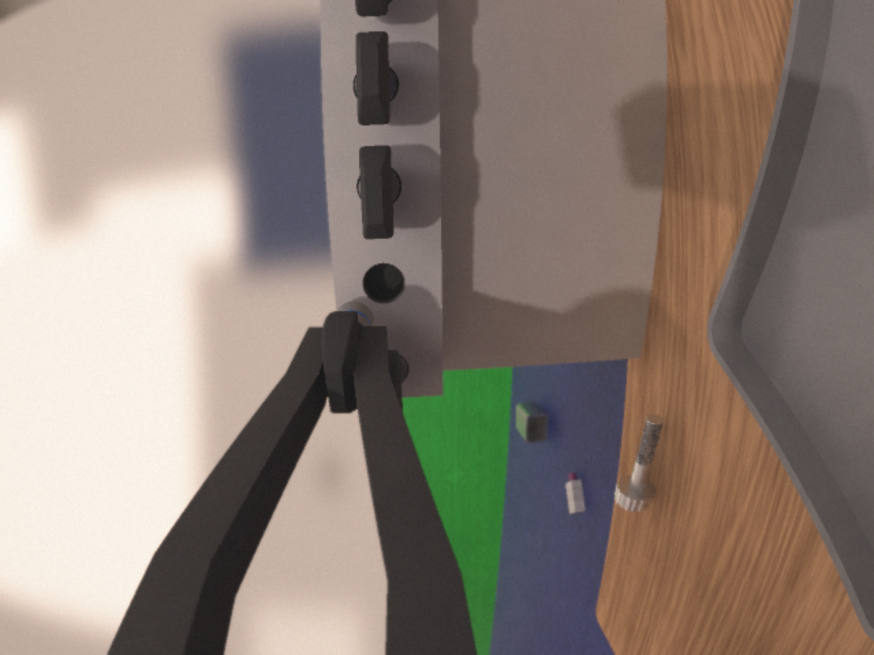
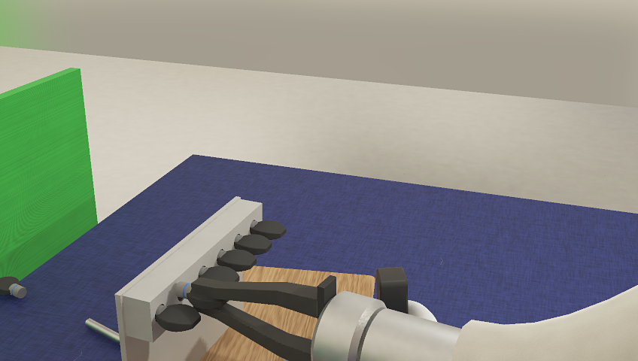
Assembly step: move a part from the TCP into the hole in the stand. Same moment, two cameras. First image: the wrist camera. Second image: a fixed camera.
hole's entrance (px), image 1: (383, 283)
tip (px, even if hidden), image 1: (354, 317)
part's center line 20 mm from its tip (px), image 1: (347, 345)
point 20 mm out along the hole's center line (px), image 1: (382, 303)
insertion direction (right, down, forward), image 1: [-0.08, -0.39, 0.92]
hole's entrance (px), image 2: (182, 292)
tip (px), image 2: (179, 288)
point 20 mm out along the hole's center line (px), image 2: (202, 297)
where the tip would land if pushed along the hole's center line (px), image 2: (174, 287)
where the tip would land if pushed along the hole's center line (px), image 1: (355, 313)

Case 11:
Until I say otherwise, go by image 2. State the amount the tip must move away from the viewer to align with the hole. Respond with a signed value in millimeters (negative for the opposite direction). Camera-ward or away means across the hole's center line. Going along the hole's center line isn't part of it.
+14.9

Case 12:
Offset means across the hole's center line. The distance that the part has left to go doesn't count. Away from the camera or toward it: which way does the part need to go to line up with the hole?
away

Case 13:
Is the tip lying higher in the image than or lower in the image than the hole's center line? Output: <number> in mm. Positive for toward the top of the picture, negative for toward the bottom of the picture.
+2.5

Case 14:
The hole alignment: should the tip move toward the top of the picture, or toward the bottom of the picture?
down

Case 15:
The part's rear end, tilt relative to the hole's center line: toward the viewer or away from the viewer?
toward

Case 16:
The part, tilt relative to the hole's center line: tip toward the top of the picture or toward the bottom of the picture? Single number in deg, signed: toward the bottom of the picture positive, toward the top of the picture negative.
-1

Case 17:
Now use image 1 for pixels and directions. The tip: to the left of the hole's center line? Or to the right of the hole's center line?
left

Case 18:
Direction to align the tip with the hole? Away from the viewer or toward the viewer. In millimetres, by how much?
12.7 mm toward

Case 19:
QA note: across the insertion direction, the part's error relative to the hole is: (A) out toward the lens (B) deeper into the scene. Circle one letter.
B
